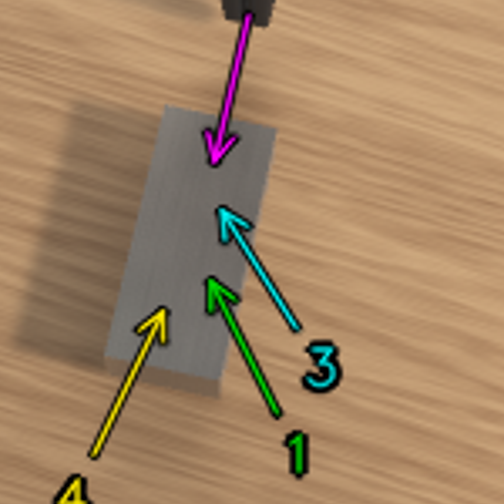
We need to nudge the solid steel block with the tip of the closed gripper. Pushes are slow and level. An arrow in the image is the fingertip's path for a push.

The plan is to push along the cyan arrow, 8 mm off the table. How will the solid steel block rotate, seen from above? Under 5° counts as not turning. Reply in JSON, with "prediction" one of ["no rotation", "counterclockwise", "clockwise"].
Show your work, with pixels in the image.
The push goes from [296, 328] to [222, 210].
In the image, it goes mostly up.
The center of mass is at [192, 252].
The push's line passes right of the center of mass.
Pushing up, right of the center of mass, turns it counterclockwise.
Answer: {"prediction": "counterclockwise"}
